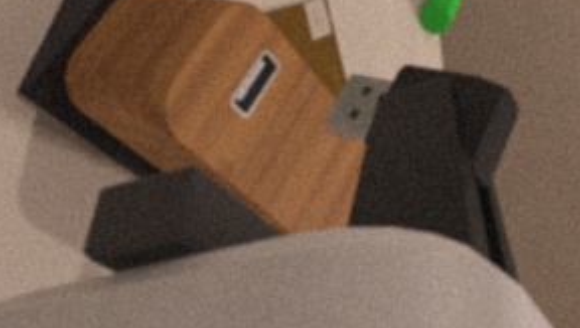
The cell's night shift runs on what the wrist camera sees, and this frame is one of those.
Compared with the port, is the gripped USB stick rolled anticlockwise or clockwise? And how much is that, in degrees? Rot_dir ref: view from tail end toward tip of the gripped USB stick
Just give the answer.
0°

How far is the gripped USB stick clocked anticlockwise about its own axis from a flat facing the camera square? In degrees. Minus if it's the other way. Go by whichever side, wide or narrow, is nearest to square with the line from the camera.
-25

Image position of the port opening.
(255, 83)

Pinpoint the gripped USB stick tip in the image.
(342, 104)

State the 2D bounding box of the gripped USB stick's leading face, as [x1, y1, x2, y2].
[322, 72, 360, 136]

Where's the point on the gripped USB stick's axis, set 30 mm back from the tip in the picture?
(478, 132)

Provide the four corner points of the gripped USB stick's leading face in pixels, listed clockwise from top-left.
(350, 72), (360, 85), (333, 136), (322, 124)

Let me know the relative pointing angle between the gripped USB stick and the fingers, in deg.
63°

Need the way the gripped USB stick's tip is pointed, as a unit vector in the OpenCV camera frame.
[-0.86, -0.13, 0.50]

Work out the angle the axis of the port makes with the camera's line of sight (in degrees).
45°

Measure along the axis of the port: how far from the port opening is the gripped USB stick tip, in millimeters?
23 mm

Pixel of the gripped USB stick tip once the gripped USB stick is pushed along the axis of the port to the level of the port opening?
(255, 82)

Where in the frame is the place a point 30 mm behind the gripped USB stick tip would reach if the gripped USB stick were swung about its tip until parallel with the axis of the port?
(476, 137)
